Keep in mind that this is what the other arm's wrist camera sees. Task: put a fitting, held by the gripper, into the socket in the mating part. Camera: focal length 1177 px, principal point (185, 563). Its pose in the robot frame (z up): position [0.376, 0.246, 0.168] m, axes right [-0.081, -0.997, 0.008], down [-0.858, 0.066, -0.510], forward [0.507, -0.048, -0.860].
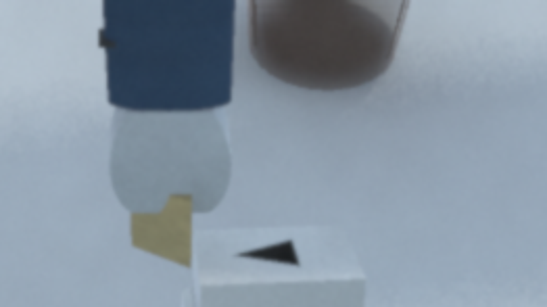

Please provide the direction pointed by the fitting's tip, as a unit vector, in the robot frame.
[-0.06, 0.00, -1.00]
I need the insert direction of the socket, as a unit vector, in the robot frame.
[-0.40, 0.00, -0.92]
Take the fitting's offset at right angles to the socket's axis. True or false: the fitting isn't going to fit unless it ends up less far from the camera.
False
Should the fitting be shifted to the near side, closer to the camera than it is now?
No
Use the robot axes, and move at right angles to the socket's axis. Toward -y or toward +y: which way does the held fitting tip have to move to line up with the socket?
-y
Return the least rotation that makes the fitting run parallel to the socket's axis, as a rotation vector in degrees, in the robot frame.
[0, 20, 0]
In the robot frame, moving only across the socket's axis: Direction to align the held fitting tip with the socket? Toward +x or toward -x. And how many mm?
0.0 mm
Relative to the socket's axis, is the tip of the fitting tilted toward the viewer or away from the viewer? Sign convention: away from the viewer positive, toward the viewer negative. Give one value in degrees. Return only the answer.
20
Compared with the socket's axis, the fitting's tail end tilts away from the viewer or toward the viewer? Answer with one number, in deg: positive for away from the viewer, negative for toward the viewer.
-20
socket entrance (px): (275, 253)
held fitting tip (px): (170, 246)
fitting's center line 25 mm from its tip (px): (169, 47)
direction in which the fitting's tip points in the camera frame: [0.00, 0.56, 0.83]
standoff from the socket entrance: 1.5 mm
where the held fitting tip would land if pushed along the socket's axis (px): (171, 258)
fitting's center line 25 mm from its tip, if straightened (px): (163, 12)
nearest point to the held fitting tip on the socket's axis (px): (275, 241)
